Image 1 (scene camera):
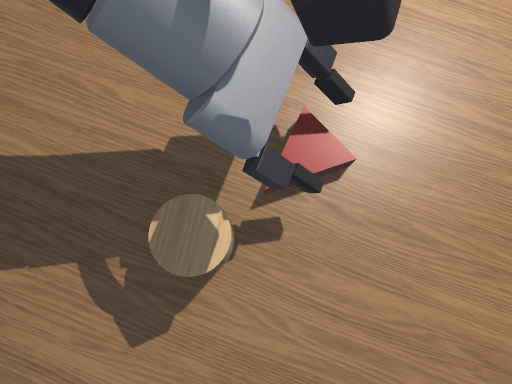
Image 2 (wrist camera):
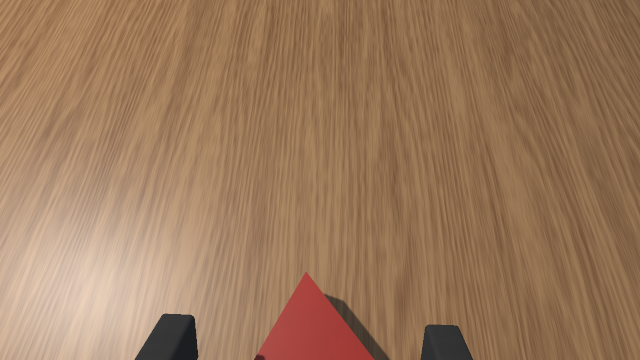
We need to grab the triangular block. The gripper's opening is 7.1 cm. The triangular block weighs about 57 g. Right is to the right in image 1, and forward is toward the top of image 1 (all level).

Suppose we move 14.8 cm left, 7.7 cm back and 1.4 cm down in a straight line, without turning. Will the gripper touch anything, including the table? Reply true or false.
true
